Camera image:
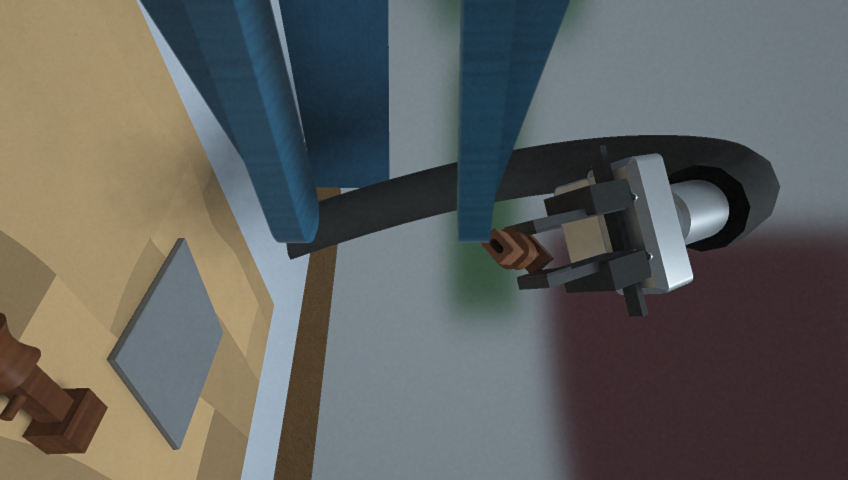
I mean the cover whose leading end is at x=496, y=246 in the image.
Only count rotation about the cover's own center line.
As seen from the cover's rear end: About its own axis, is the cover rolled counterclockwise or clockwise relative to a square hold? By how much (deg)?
29 degrees clockwise

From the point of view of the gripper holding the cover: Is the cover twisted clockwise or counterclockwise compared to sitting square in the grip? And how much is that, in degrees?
29 degrees clockwise

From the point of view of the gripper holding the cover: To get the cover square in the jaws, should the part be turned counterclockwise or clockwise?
counterclockwise

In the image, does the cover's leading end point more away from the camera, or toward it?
toward
